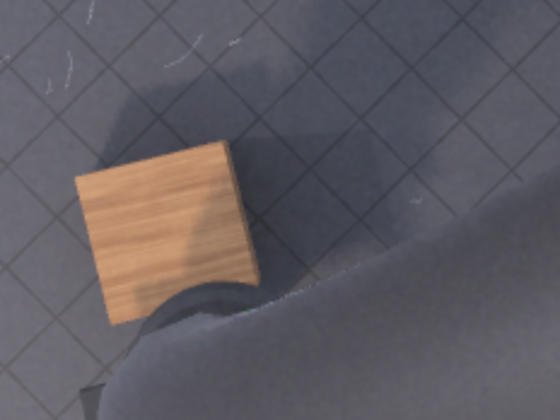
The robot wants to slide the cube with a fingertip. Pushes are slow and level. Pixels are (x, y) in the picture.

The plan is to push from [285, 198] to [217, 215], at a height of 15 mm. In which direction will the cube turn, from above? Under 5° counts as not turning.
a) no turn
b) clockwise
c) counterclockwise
a
